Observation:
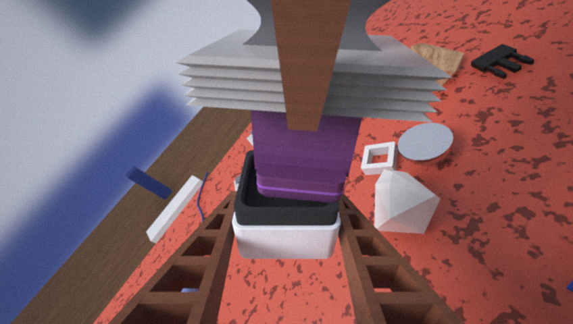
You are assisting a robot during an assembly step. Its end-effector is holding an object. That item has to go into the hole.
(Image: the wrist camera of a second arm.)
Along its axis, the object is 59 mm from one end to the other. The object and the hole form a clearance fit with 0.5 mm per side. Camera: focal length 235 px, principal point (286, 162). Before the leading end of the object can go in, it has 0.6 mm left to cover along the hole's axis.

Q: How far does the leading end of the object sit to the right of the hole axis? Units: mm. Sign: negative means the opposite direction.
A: +5.9
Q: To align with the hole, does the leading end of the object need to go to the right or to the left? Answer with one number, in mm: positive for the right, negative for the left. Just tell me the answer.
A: -5.9
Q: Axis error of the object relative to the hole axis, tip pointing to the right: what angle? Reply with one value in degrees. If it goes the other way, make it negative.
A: -1.2
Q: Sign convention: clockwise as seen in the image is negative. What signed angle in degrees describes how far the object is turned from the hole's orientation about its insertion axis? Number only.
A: -6.6
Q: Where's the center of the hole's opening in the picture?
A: (286, 175)
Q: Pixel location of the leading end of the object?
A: (301, 173)
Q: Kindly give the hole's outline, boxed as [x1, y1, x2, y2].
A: [241, 153, 331, 204]
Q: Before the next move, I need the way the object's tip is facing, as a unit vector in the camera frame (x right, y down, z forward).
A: [-0.02, 0.80, 0.60]
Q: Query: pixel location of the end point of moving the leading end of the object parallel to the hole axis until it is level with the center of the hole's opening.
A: (301, 175)
